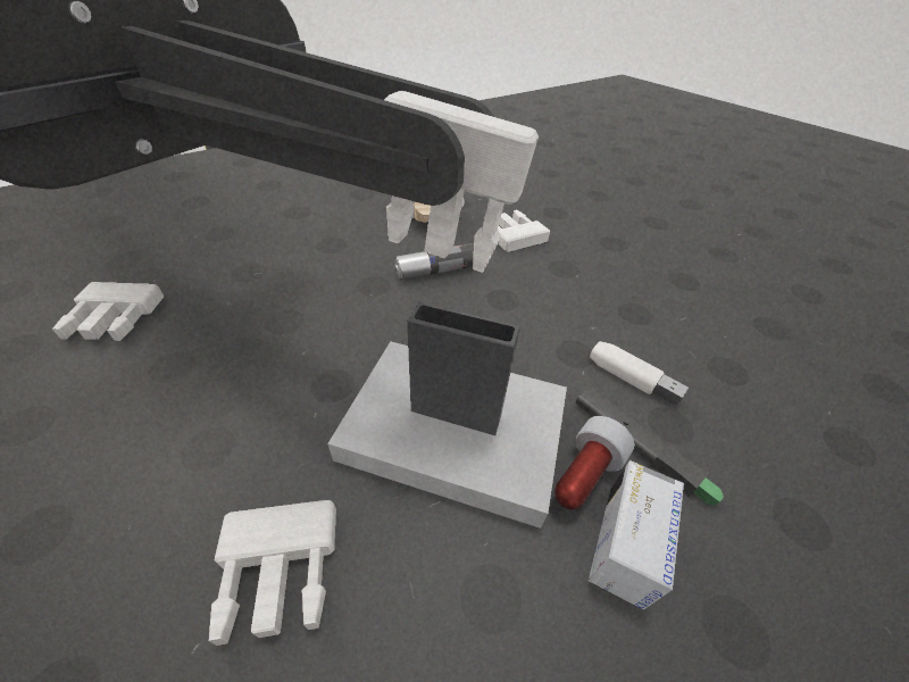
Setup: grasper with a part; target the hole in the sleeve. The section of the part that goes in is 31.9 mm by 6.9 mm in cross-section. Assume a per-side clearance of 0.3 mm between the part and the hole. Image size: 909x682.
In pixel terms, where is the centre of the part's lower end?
(438, 250)
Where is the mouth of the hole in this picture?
(464, 322)
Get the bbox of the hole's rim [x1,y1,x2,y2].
[412, 304, 515, 342]
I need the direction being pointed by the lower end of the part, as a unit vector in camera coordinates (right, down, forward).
[-0.17, 0.72, 0.67]
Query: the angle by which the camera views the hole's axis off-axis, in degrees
48°
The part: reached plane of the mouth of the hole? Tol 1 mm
no
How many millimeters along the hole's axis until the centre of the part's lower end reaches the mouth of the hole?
24.7 mm
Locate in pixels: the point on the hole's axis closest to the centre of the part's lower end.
(469, 257)
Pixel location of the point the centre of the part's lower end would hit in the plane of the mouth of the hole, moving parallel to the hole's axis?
(437, 316)
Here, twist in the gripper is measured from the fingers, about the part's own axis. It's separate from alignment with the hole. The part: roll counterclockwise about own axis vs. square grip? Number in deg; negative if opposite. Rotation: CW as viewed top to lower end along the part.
13
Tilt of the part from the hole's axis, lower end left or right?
left
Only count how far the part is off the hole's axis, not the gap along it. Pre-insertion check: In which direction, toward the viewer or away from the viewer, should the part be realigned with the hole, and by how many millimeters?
Toward the viewer, 2.6 mm
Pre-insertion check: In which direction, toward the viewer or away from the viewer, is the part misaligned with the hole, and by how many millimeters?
Away from the viewer, 2.6 mm
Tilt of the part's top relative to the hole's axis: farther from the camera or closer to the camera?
farther
